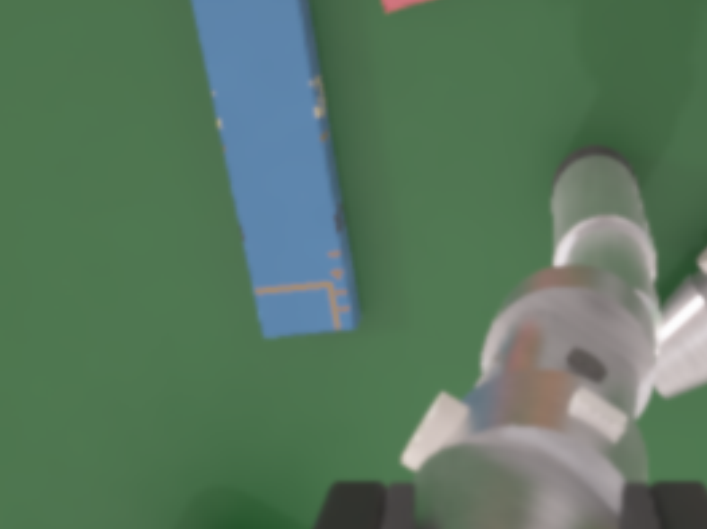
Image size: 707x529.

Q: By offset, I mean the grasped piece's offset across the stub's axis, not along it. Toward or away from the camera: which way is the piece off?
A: Toward the camera
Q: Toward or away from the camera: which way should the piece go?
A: Away from the camera
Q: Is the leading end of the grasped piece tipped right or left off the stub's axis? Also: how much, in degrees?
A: 7° right
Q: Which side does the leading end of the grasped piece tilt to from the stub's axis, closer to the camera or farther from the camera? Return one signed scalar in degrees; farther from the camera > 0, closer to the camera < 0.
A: -1
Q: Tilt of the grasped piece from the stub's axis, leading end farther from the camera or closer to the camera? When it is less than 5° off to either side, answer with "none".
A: none
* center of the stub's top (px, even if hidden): (614, 337)
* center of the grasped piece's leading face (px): (573, 344)
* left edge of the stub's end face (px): (576, 341)
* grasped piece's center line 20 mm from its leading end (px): (558, 404)
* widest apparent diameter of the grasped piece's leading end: 164 px
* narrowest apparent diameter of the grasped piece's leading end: 155 px
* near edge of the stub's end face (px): (611, 300)
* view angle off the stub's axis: 20°
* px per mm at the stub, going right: 6.8
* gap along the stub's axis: 15.4 mm
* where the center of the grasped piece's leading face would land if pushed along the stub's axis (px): (571, 308)
